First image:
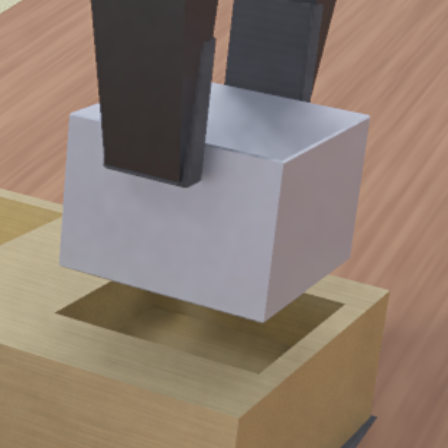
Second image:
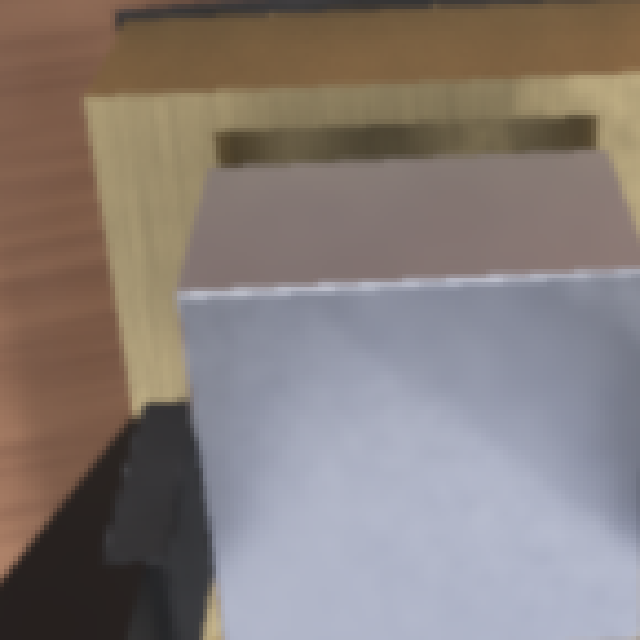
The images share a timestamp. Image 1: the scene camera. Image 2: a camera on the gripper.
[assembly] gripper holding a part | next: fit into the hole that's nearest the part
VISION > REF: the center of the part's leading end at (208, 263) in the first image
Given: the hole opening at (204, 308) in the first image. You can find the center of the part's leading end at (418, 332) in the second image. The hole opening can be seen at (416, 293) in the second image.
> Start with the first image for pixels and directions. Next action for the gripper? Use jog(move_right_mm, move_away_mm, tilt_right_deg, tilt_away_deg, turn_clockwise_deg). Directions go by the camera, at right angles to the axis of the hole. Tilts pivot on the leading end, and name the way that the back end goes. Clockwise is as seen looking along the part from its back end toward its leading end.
jog(0.1, -0.1, 0, 0, 0)
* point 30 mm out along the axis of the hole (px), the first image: (219, 174)
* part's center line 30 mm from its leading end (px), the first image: (223, 126)
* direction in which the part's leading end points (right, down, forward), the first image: [-0.09, 0.93, 0.35]
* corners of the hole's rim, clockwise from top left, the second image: (214, 131), (597, 114), (594, 436), (252, 456)
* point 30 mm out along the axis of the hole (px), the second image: (422, 414)
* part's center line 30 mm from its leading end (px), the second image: (425, 467)
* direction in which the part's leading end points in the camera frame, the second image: [-0.08, -0.46, 0.89]
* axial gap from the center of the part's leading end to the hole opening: 10.4 mm
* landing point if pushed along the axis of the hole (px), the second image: (416, 294)
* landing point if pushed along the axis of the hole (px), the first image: (203, 308)
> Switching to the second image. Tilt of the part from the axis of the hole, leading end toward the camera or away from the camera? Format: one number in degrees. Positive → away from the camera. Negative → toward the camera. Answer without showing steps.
0
